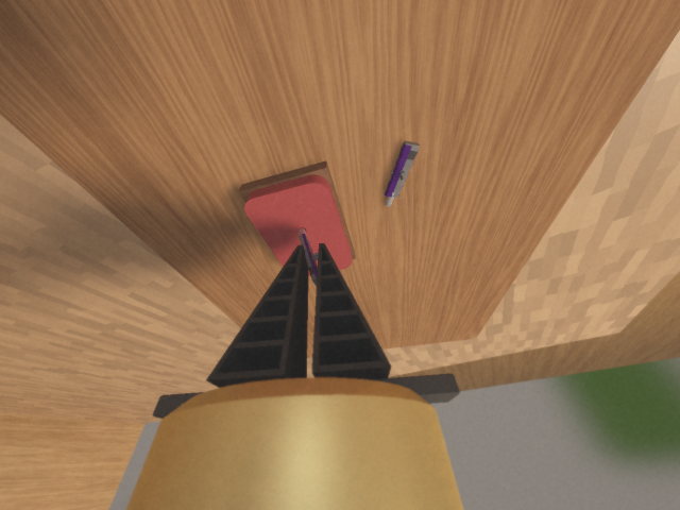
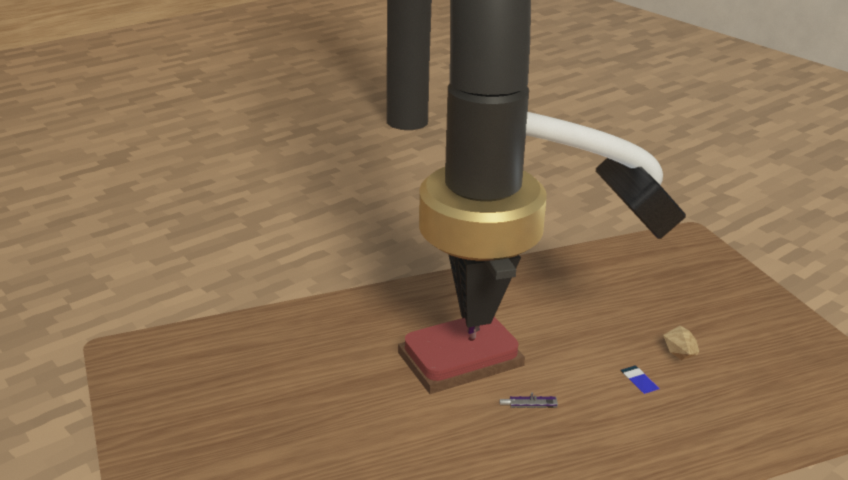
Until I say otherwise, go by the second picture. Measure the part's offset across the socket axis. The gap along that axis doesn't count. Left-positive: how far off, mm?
-1.2 mm

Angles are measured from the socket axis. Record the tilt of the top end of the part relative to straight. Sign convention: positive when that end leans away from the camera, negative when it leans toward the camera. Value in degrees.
-16°

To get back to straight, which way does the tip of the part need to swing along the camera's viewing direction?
Toward the camera
